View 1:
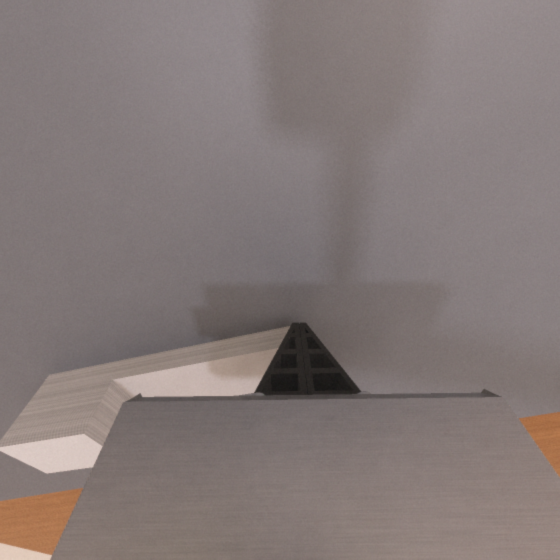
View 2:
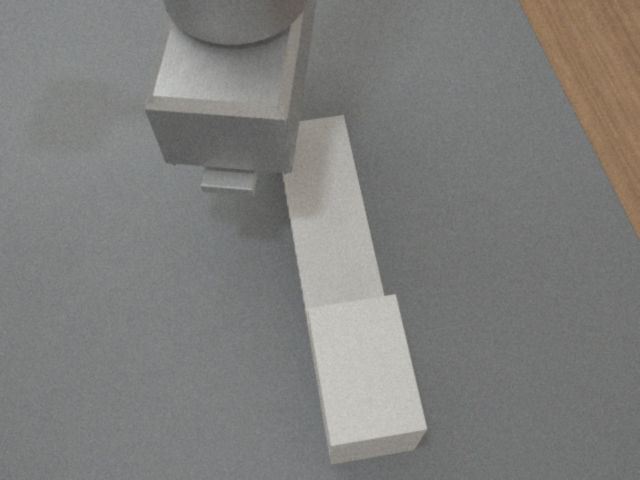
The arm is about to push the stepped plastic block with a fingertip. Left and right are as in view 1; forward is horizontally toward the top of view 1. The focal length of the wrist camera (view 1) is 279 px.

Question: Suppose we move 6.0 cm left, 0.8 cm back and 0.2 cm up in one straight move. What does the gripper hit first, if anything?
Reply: Nothing

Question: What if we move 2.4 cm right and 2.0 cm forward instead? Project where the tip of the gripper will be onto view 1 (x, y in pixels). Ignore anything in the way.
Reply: [351, 295]
